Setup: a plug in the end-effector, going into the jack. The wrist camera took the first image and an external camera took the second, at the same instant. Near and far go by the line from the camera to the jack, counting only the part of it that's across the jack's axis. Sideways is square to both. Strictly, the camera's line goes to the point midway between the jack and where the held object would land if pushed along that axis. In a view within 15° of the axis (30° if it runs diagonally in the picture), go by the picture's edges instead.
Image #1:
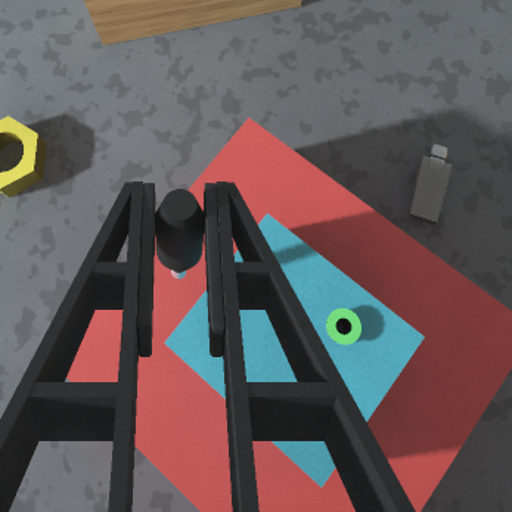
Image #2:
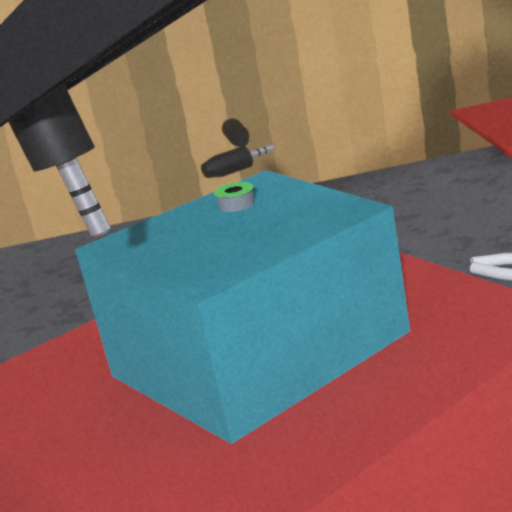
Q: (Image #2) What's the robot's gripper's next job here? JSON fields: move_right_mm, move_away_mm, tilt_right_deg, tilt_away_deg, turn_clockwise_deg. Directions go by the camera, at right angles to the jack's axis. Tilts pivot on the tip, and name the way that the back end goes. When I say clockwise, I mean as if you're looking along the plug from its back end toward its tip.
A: {"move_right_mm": 24.7, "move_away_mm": 31.8, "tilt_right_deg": 11, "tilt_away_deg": -10, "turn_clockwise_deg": 0}
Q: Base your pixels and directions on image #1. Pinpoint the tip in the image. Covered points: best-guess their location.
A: (178, 272)
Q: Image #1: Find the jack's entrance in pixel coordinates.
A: (343, 326)
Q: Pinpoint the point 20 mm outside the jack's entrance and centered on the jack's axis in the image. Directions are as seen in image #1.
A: (356, 320)
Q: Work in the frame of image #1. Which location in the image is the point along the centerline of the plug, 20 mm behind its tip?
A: (179, 237)
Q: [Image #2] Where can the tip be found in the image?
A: (101, 233)
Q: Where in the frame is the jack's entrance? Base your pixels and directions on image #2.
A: (233, 189)
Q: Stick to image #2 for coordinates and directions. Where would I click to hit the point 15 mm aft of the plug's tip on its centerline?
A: (61, 153)
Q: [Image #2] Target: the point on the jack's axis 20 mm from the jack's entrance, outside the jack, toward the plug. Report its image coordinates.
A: (214, 98)
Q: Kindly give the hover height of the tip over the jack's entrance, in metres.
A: 0.0090
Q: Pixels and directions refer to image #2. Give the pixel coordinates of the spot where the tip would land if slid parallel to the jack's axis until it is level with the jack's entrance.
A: (114, 280)
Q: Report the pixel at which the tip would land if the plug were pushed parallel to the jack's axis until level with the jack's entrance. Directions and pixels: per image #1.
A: (182, 277)
